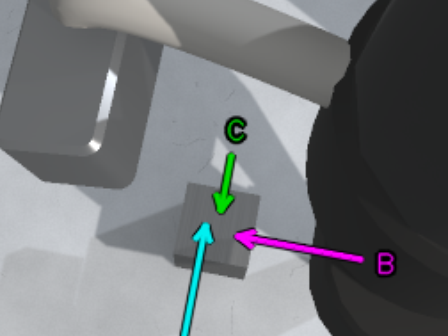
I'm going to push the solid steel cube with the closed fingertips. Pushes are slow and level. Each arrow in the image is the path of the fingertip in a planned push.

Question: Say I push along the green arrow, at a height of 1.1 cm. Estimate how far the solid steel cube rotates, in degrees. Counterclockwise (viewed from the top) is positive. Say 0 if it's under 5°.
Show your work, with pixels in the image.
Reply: The push goes from (231, 155) to (221, 210).
In the image, it goes mostly down.
The center of mass is at (216, 232).
The push's line passes through the center of mass.
Pushing down, through the center of mass, slides it with almost no turn.
Answer: 0
